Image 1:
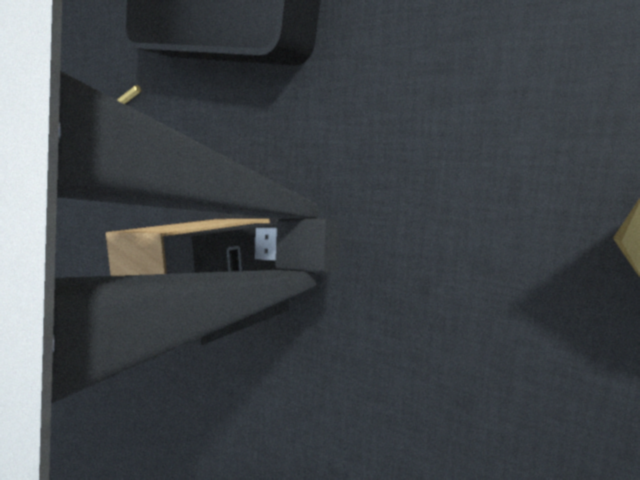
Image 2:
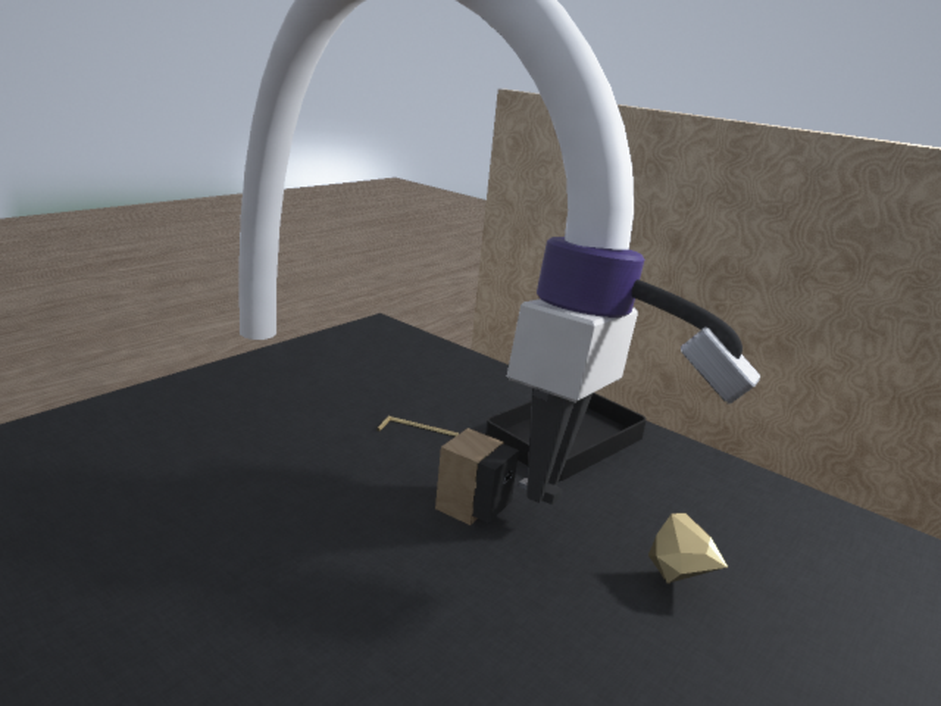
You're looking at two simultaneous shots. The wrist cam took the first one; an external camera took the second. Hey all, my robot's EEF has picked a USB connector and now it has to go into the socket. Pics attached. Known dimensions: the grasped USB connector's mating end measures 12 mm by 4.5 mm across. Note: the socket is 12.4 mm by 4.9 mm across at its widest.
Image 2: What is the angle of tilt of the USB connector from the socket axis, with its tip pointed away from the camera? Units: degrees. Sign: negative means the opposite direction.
0
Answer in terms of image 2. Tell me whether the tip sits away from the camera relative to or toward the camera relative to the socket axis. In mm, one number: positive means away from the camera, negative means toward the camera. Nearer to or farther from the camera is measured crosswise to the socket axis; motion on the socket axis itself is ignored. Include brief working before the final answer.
Image 2: tip at (521, 481), socket at (508, 477)
Image 1: tip at (259, 243), socket at (234, 265)
Let g be the gap along the axis, d the offset away from image 2's camera, and s the offset downward in image 2
s ≈ -0.6 mm
In image 2 it looks 11.9 mm out along the axis: 0.93 g + 0.36 d = 11.9
In image 1 it looks -8.8 mm across the axis (down is positive): -0.92 d + 0.38 s = -8.8
Solving: g = 9.2 mm, d = 9.3 mm
=> 9.3
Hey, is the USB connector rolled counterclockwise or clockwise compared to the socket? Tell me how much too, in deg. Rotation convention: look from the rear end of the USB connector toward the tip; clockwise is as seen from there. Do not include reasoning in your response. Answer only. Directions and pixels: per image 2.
clockwise, 9°
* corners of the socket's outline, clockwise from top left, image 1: (228, 250), (237, 248), (240, 279), (231, 281)
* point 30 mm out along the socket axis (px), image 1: (295, 269)
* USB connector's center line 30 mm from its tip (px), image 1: (323, 245)
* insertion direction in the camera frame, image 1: [-0.82, -0.03, 0.57]
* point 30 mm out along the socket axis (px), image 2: (540, 490)
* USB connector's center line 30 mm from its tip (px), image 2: (553, 495)
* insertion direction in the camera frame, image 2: [-0.84, -0.28, 0.47]
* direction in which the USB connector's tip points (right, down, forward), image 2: [-0.84, -0.28, 0.47]
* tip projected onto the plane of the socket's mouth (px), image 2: (512, 477)
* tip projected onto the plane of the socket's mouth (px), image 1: (241, 243)
